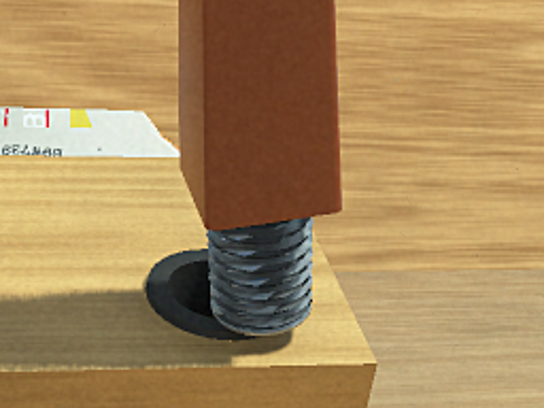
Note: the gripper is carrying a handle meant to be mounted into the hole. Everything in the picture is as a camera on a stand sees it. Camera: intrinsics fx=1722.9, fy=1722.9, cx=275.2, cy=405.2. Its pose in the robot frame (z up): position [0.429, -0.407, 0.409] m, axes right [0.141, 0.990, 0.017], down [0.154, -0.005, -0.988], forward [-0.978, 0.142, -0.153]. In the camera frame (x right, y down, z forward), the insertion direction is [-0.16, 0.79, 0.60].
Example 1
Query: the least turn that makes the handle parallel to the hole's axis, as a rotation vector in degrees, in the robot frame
[-9, 0, 5]
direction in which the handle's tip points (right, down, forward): [0.01, 0.78, 0.62]
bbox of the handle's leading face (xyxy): [214, 282, 308, 336]
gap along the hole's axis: 1.4 mm
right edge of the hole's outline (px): (272, 298)
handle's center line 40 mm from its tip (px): (256, 73)

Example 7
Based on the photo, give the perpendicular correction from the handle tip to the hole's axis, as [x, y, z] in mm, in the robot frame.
[-5.6, -5.6, 3.6]
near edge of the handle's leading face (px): (257, 336)

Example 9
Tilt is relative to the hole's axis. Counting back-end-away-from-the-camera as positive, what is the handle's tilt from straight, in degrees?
-2 degrees

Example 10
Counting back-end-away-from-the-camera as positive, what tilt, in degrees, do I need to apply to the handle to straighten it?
2 degrees
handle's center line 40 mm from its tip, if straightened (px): (305, 73)

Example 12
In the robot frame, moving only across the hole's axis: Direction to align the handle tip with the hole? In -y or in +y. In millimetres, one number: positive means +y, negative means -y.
-5.6

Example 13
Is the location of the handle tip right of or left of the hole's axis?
right

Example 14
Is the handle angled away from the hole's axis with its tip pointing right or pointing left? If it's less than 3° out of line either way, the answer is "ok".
right

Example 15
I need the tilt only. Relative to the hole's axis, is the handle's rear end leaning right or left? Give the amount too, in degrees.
left, 10°

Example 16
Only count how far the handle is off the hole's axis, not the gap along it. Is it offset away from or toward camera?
Toward

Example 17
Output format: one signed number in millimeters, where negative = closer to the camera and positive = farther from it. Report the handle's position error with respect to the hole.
-5.4
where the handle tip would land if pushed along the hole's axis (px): (260, 316)

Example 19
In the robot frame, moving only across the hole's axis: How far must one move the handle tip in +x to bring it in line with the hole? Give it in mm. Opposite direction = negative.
-5.6
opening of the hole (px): (220, 289)
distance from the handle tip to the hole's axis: 8.7 mm
